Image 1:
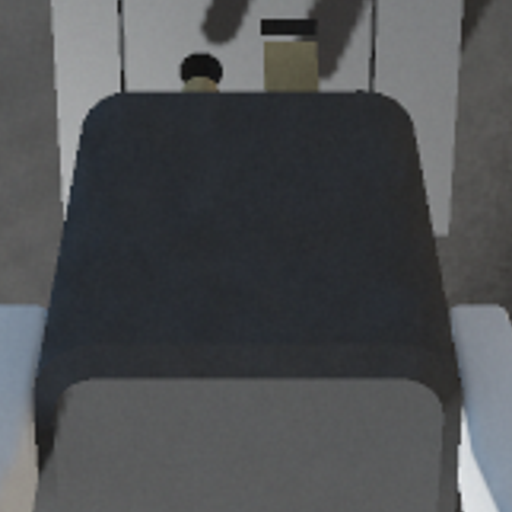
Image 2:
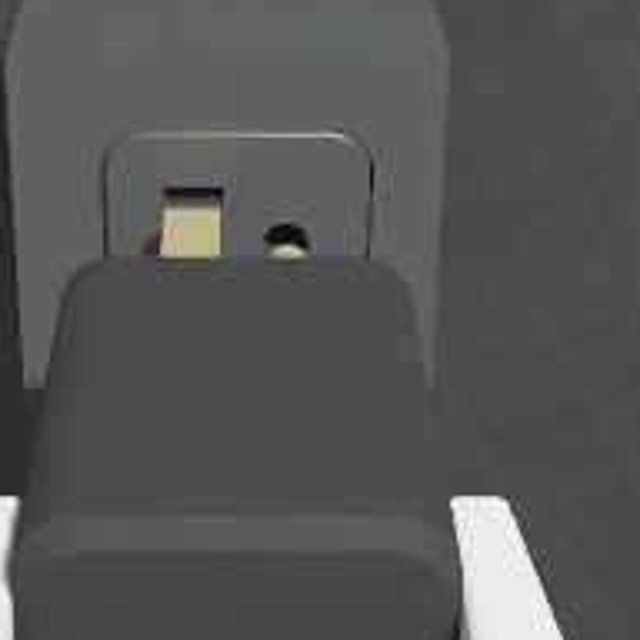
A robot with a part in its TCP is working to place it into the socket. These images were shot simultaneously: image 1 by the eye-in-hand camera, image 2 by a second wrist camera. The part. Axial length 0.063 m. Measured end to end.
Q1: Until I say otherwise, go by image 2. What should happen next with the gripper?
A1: It's lined up and straight, so slide it straight in.
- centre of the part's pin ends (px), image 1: [247, 91]
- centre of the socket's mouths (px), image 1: [247, 71]
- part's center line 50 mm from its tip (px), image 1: [248, 368]
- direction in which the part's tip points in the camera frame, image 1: [0.00, -0.40, 0.92]
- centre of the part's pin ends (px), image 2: [236, 260]
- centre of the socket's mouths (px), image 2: [237, 244]
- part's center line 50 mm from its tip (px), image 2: [236, 544]
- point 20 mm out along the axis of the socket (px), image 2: [237, 335]
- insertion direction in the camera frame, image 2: [0.00, -0.39, 0.92]
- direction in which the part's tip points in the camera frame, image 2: [0.00, -0.39, 0.92]
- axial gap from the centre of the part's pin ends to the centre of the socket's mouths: 4.4 mm
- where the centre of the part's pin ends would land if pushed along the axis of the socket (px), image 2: [236, 242]
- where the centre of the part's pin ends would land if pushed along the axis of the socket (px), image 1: [247, 73]
